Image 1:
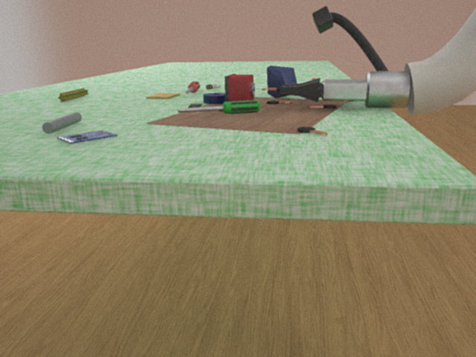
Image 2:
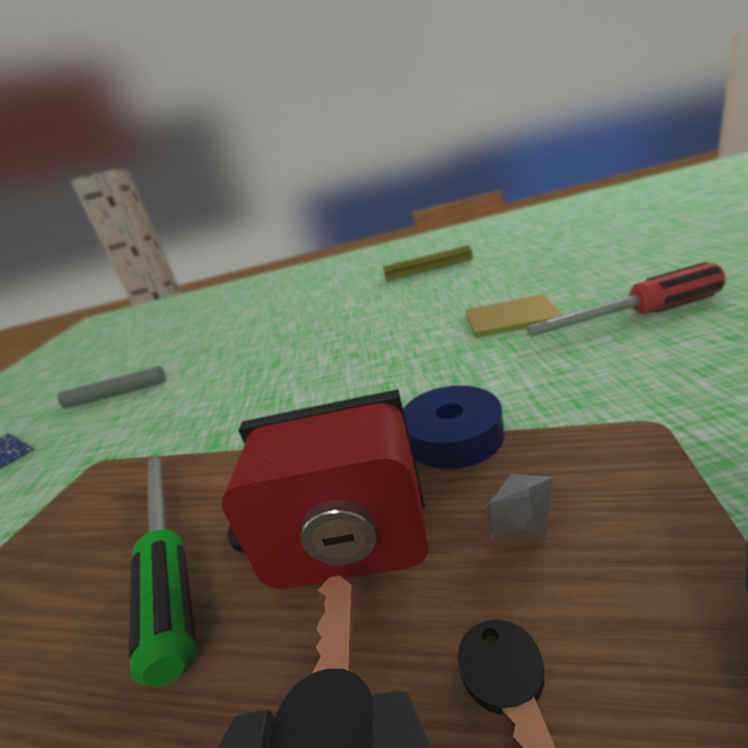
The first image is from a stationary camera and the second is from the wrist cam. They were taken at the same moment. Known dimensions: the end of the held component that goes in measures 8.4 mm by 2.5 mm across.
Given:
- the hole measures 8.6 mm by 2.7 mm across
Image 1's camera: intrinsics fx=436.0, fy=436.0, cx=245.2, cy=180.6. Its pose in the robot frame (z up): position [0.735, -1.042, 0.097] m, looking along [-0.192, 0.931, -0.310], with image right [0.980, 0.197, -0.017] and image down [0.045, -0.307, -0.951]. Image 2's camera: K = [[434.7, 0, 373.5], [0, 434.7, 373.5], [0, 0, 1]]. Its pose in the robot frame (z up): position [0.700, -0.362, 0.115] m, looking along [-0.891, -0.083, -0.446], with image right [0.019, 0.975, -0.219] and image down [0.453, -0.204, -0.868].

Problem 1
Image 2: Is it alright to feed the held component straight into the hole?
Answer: Yes. It's lined up and straight, so slide it straight in.
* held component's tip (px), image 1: [262, 89]
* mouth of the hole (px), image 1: [253, 89]
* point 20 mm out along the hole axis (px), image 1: [267, 89]
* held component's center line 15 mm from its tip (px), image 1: [272, 89]
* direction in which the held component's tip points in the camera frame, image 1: [-0.98, -0.05, 0.19]
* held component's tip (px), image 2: [335, 579]
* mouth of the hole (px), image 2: [338, 539]
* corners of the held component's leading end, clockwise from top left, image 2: [329, 577], [339, 575], [342, 582], [332, 584]
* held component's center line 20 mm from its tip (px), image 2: [330, 665]
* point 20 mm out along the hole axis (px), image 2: [333, 609]
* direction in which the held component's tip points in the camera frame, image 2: [-0.02, -0.45, 0.89]
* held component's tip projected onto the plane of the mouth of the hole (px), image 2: [338, 539]
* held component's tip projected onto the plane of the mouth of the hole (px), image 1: [253, 89]
